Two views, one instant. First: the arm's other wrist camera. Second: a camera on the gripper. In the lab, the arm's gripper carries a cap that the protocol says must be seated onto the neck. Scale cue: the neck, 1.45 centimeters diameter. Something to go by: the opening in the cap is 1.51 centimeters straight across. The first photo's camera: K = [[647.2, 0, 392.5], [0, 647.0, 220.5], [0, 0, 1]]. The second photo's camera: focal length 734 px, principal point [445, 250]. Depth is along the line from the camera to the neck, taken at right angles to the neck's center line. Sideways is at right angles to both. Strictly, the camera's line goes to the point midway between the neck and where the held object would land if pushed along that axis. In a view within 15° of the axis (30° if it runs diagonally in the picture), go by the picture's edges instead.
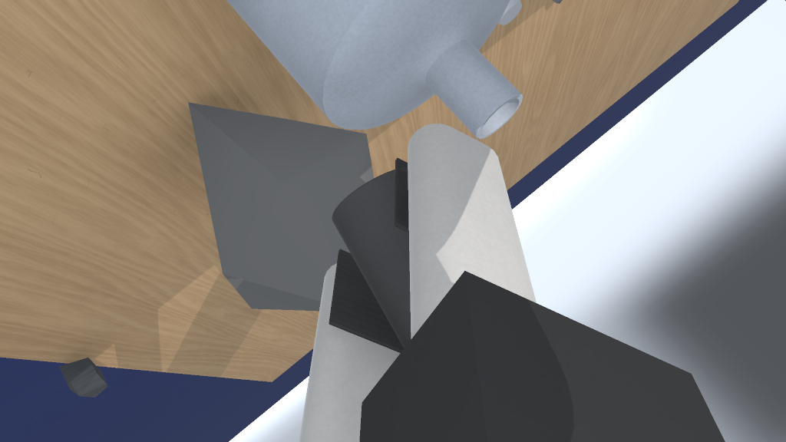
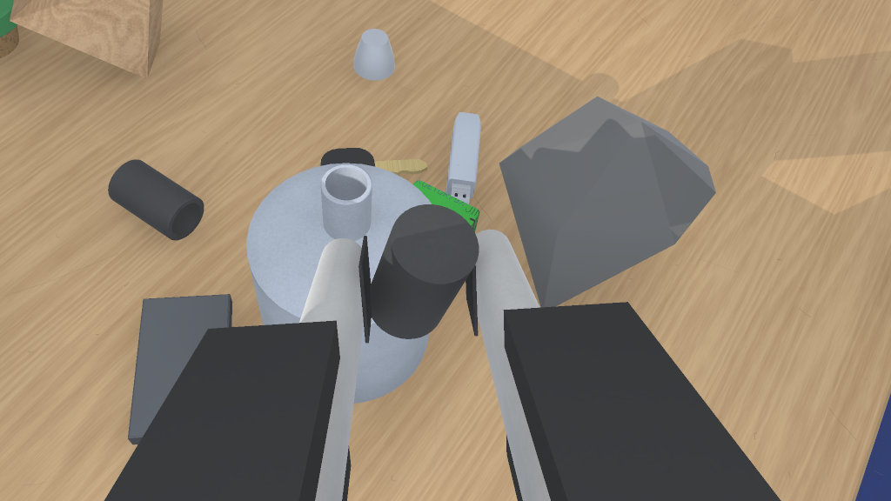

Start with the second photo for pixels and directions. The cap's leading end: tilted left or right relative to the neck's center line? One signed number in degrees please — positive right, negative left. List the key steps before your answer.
Leading end at [405, 303]
30 mm back along its center line: [433, 246]
If it were straight, that would be at [413, 236]
The difference has a component of 20.5 px right
At about 4.59 px/mm, that's 20.5 / 4.59 = 4.5 mm
Its back end leans asin(4.5 / 30) = 9° that way, so its leading end points left
So: -9

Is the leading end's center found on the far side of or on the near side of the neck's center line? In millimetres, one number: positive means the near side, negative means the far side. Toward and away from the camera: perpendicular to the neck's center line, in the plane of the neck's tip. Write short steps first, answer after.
The second photo: leading end at [405, 303], neck at [346, 183]
The first photo: leading end at [375, 195], neck at [500, 117]
Let g be the gap along the axis, d the offset away from the second photo's camera, and s the offset to the right in the second photo
s ≈ 16.9 mm
In the second photo it looks -30.1 mm out along the axis: 0.62 g + 0.79 d - 0.05 s = -30.1
In the first photo it looks -5.9 mm out along the axis: 0.96 g + 0.26 d + 0.08 s = -5.9
Solving: g = 3.1 mm, d = -39.5 mm
So: 39.5

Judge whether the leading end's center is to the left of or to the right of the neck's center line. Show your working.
Leading end at [405, 303], neck at [346, 183]
Gap along the axis ≈ 3.4 mm
Pushed straight on, it lands at [404, 309]
Its miss has a component of 62.9 px right
Scale that way ≈ 3.73 px/mm
Offset = 62.9 / 3.73 = 16.9 mm
So: right

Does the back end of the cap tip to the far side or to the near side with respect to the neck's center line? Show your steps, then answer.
Leading end at [405, 303]
30 mm back along its center line: [433, 246]
If it were straight, that would be at [413, 236]
The difference has a component of 7.8 px to the near side
At about 3.82 px/mm, that's 7.8 / 3.82 = 2.0 mm
Its back end leans asin(2.0 / 30) = 4° that way, so its leading end points to the far side
So: near side
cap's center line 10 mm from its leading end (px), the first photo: [400, 238]
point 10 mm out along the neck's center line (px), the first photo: [528, 147]
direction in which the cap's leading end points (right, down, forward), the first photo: [-0.49, -0.83, 0.25]
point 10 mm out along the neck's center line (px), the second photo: [346, 160]
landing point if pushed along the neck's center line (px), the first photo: [364, 182]

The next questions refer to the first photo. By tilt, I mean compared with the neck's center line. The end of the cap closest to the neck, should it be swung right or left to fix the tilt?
It should be swung left.

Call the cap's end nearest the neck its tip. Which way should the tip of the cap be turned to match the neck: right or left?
Left
